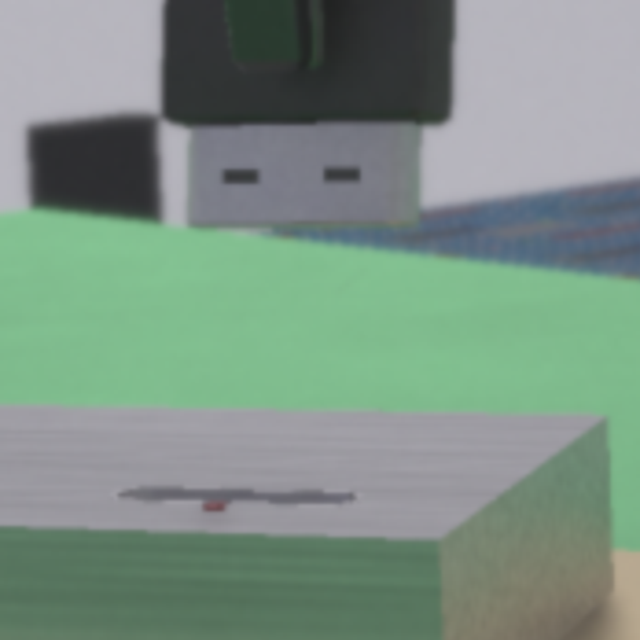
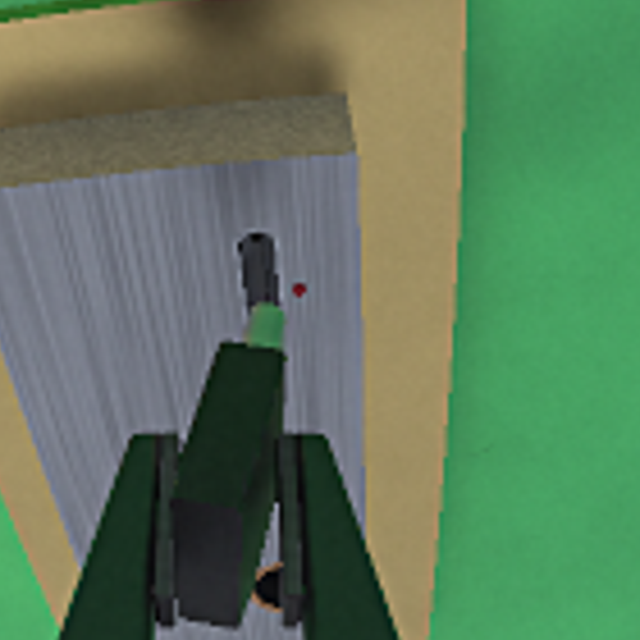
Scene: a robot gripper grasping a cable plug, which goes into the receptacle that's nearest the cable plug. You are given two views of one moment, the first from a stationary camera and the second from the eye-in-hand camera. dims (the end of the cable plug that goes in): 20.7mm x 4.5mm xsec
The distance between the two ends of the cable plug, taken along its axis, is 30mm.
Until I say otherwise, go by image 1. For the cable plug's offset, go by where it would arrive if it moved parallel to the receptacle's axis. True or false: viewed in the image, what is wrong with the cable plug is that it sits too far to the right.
True
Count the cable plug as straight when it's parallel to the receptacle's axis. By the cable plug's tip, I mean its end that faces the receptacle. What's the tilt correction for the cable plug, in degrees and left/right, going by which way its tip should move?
4° right
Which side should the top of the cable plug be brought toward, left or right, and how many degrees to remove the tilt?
Left, 4°
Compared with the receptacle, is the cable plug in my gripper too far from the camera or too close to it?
It's too close to the camera.
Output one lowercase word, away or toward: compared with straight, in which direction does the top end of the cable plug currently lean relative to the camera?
away
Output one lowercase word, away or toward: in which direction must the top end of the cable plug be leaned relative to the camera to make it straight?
toward
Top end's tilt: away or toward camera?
away
